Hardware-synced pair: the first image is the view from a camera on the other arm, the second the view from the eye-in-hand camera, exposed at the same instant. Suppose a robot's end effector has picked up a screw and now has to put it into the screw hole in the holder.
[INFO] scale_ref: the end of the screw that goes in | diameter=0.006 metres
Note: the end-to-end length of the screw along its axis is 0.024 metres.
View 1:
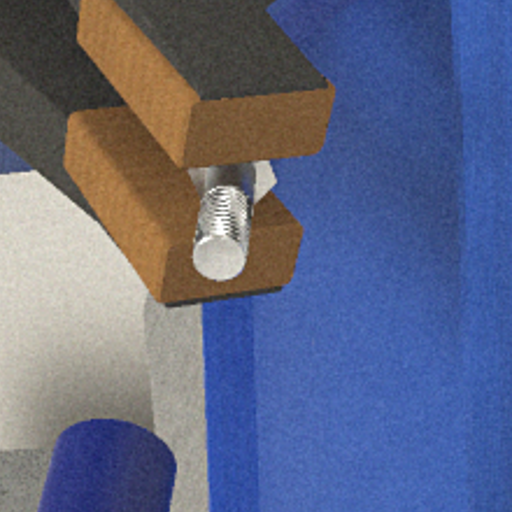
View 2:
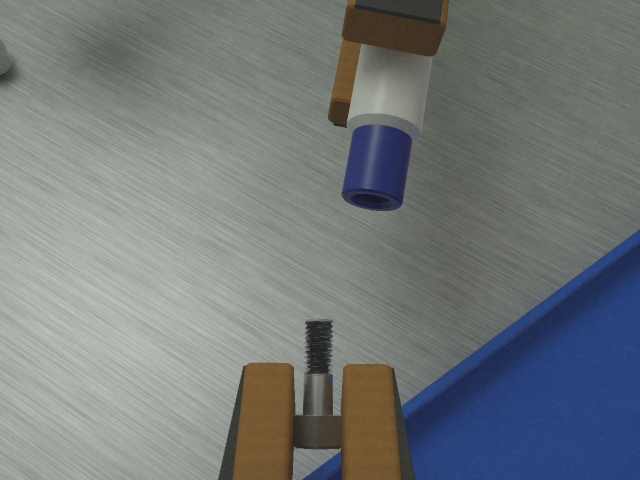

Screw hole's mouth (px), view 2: [371, 201]
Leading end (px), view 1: [219, 259]
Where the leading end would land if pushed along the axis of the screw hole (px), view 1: [188, 430]
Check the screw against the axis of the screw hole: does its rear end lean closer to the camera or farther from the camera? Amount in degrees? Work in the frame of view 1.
10 deg farther
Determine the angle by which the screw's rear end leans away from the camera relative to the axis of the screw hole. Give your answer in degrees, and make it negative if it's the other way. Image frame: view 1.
10
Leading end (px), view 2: [319, 320]
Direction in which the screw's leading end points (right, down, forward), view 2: [0.01, -0.97, 0.25]
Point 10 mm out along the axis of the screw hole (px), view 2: [363, 249]
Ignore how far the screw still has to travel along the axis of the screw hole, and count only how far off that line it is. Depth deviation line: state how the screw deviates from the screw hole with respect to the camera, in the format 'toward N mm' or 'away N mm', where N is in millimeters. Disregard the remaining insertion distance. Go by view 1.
toward 6 mm
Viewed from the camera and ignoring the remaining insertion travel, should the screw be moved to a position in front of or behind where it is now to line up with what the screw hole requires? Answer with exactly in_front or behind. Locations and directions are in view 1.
behind
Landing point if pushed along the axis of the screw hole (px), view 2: [340, 205]
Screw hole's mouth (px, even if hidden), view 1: [115, 457]
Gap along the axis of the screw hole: 25 mm
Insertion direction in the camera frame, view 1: [-0.20, 0.70, -0.68]
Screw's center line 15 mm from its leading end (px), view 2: [318, 397]
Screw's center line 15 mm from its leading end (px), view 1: [229, 189]
